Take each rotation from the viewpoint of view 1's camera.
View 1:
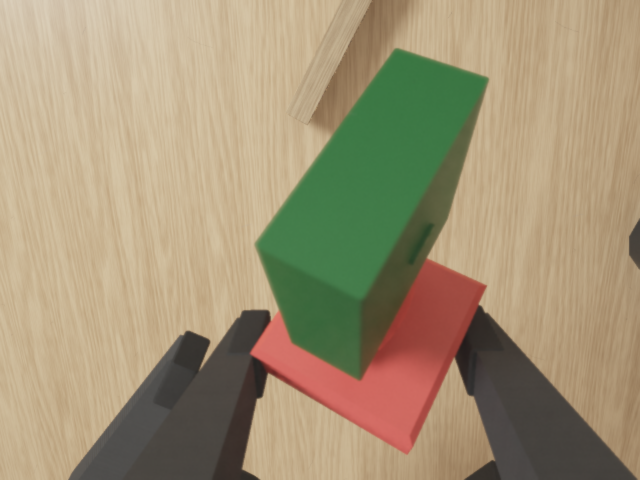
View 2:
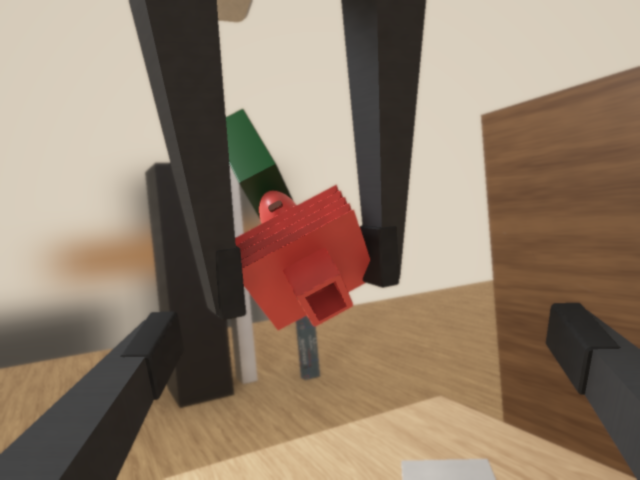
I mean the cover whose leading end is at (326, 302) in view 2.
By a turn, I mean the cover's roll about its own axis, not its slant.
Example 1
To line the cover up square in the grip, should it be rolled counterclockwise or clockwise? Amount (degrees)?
Counterclockwise, 30 degrees
